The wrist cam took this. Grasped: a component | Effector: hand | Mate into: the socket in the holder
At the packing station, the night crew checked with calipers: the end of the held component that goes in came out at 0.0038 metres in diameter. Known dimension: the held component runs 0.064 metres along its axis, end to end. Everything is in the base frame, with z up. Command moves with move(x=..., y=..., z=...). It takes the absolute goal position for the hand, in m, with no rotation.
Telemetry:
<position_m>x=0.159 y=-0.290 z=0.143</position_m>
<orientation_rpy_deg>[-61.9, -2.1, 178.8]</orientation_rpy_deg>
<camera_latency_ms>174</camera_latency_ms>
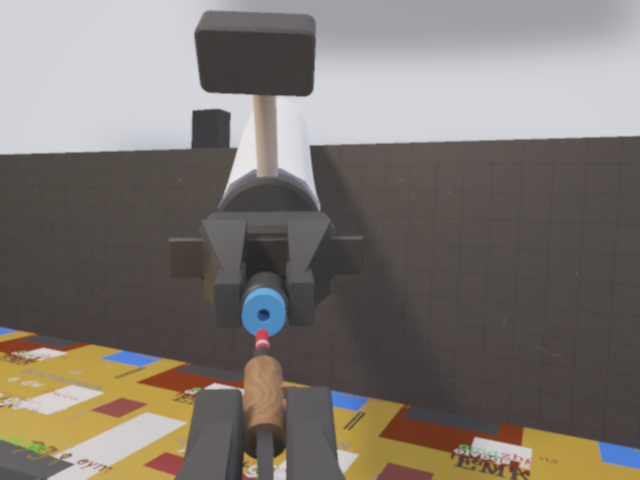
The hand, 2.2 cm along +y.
move(x=0.159, y=-0.268, z=0.143)

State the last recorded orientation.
[-61.9, -2.1, 178.8]
